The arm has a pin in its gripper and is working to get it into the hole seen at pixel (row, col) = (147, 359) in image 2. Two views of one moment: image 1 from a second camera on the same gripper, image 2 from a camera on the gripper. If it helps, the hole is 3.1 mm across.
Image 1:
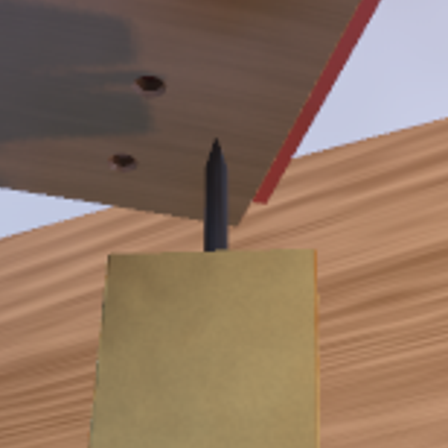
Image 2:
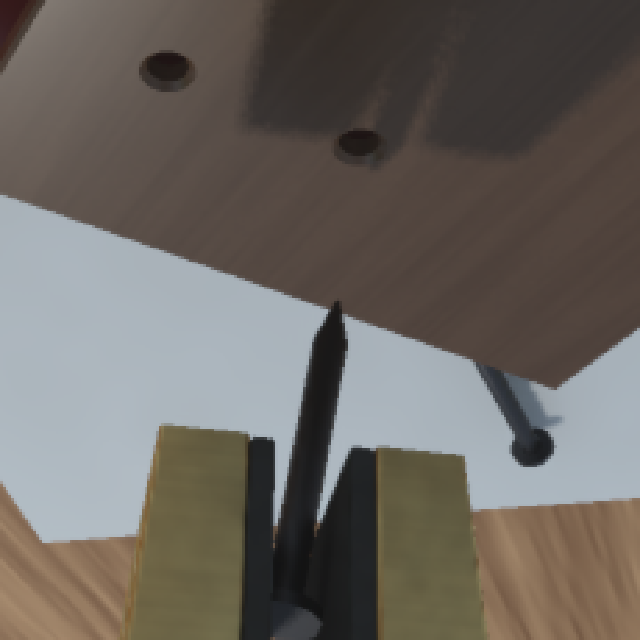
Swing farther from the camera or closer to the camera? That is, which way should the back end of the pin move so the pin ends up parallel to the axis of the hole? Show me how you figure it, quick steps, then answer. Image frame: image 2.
If it were straight, the pin would be seen about 54° from end-on
It's seen about 53° from end-on
Its back end leans 54 - 53 = 1° closer to the camera, so its leading end points farther from the camera
Answer: farther
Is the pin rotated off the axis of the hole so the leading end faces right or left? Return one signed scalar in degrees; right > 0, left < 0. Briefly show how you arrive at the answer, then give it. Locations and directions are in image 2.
Leading end at x=337, y=301
20 mm back along its center line: x=297, y=521
If it were straight, that would be at x=336, y=528
The difference has a component of 38.7 px left
At about 14.02 px/mm, that's 38.7 / 14.02 = 2.8 mm
Its back end leans asin(2.8 / 20) = 8° that way, so its leading end points right
Answer: 8
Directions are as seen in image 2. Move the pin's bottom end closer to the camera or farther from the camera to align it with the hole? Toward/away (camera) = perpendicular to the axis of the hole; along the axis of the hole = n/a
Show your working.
Image 2: leading end at x=337, y=301, hole at x=359, y=147
Image 1: leading end at x=216, y=139, hole at x=149, y=86
Let g be the gap along the axis, d the offset away from image 2's camera, and s the offset to the right in image 2
s ≈ -1.6 mm
In image 2 it looks 11.6 mm out along the axis: 0.75 g + 0.66 d + 0.01 s = 11.6
In image 1 it looks 8.1 mm across the axis (right is positive): 0.93 d - 0.37 s = 8.1
Solving: g = 8.4 mm, d = 8.1 mm
Answer: closer
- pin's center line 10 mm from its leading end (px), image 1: x=216, y=217
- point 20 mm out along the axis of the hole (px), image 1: x=141, y=225
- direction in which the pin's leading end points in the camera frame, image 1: [0.04, -0.93, 0.37]
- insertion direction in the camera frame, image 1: [0.07, -0.87, 0.49]
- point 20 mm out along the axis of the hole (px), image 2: x=359, y=367
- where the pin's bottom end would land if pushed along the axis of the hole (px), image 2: x=338, y=215
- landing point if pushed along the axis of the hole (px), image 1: x=216, y=83
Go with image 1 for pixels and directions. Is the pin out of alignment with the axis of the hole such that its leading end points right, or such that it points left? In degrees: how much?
left, 1°
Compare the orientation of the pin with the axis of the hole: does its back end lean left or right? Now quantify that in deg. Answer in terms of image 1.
right, 1°
